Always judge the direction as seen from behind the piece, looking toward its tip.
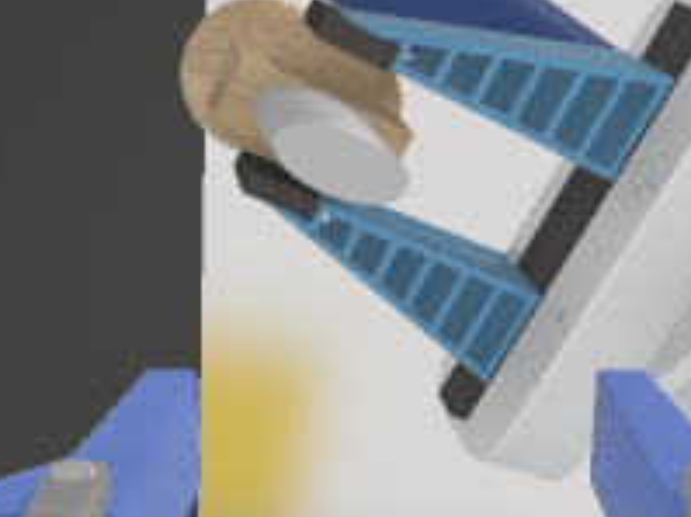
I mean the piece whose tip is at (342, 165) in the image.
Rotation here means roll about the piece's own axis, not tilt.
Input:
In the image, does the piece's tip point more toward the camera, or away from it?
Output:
Toward
